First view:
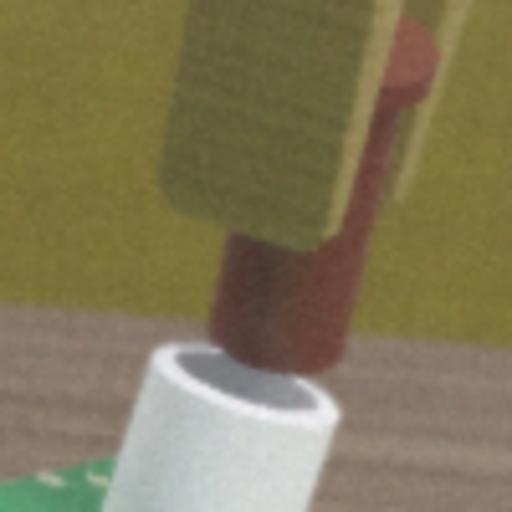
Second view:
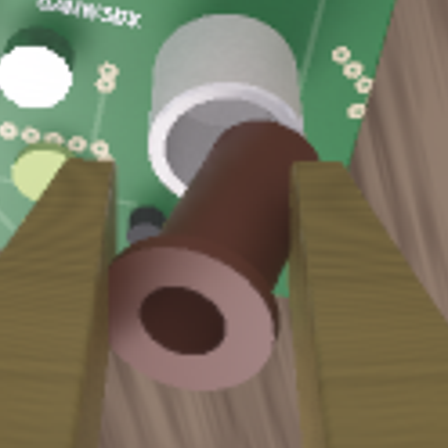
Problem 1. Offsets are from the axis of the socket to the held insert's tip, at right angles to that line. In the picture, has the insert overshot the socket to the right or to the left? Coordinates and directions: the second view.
It has overshot to the right.
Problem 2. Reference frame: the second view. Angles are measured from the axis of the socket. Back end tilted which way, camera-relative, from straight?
Toward the camera.
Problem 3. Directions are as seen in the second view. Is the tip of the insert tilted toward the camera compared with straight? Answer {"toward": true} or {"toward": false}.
{"toward": false}
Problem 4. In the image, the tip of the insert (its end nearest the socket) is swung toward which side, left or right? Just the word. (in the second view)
right
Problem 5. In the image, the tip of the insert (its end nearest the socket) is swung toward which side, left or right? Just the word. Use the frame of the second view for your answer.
right
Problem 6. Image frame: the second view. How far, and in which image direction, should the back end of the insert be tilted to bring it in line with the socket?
16.3° to the right
